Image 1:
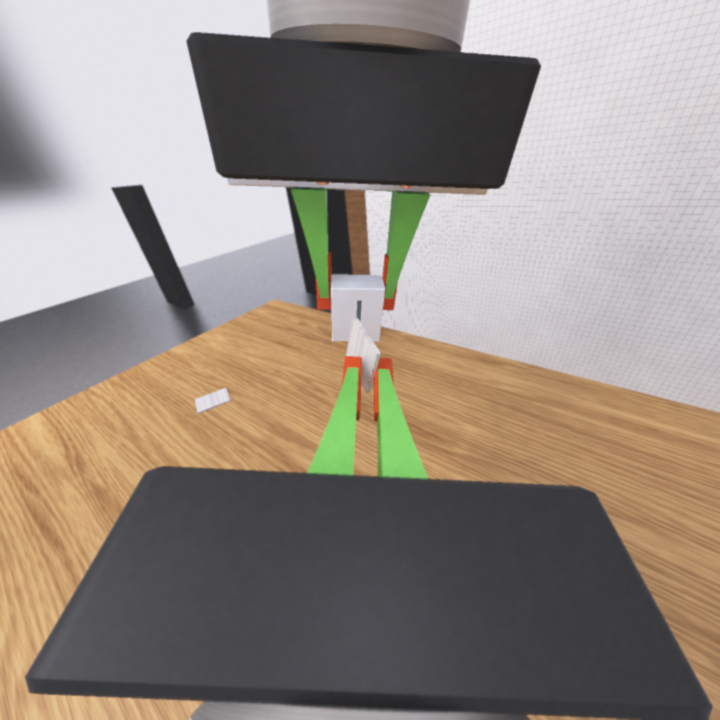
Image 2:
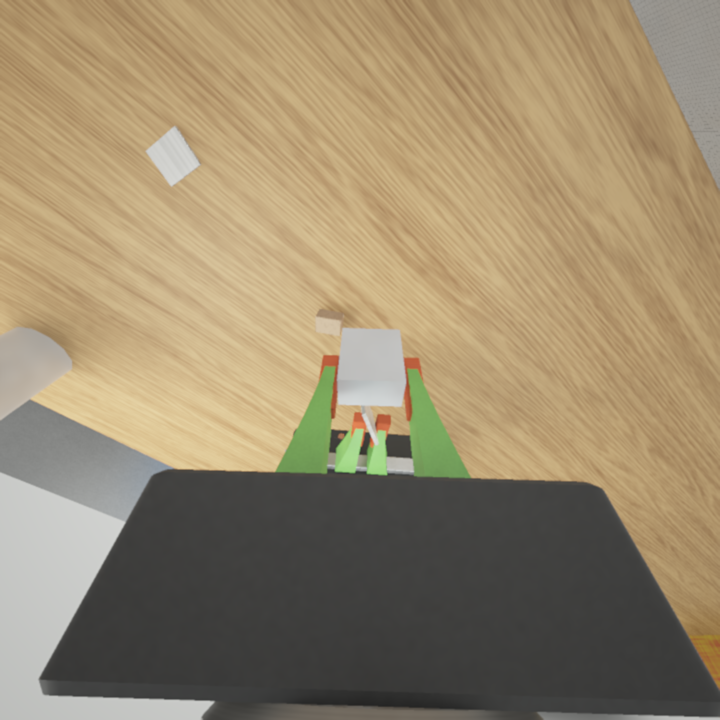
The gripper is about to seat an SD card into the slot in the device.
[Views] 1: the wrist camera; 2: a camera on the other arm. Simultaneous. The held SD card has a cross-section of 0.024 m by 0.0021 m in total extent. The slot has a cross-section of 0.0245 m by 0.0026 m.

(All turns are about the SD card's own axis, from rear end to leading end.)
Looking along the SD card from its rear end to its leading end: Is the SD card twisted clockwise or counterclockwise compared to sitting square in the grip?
Clockwise
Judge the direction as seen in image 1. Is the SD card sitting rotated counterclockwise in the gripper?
No
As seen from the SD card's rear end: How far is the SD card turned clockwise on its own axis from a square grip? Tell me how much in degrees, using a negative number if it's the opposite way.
8
